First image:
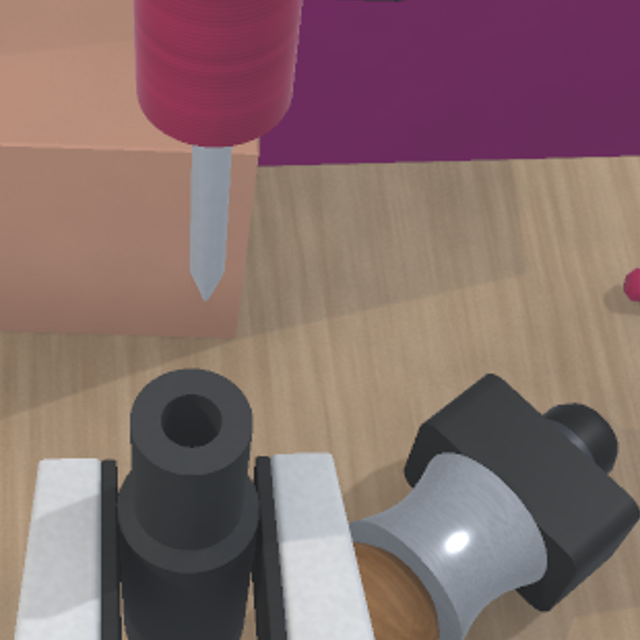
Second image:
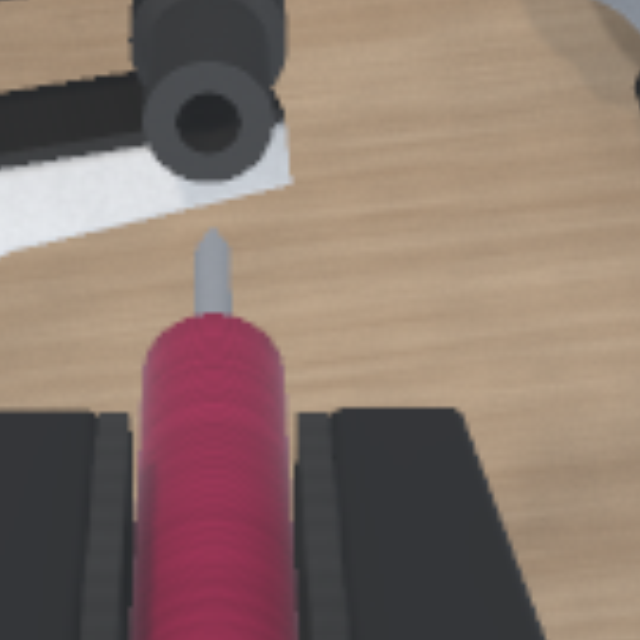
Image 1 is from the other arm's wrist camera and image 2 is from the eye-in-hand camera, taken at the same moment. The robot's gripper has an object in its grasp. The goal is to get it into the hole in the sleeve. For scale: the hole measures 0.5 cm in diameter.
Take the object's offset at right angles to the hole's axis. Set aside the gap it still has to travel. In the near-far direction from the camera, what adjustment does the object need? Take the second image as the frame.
Move it nearer the camera.
